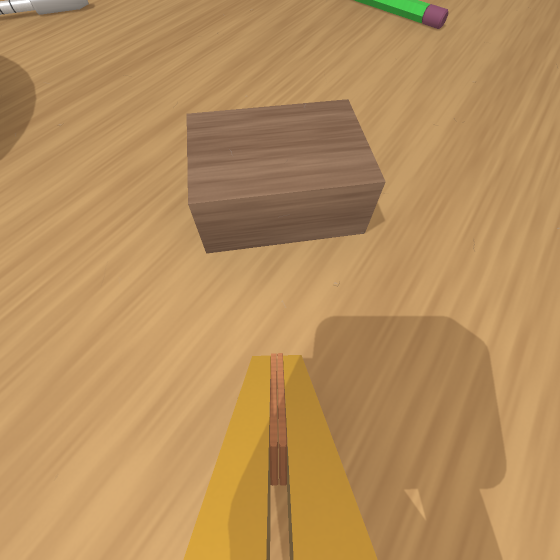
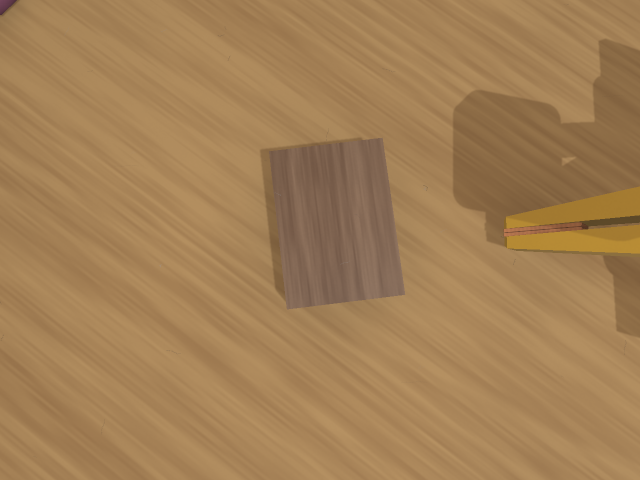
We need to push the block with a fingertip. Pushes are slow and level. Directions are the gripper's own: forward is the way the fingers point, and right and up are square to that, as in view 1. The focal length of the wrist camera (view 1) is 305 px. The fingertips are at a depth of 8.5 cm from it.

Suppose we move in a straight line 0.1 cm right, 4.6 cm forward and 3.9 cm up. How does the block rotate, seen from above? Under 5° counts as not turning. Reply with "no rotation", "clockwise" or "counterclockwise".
no rotation

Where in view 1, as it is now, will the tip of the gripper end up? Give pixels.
(277, 205)

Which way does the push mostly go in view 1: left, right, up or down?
up

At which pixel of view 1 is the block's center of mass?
(278, 175)
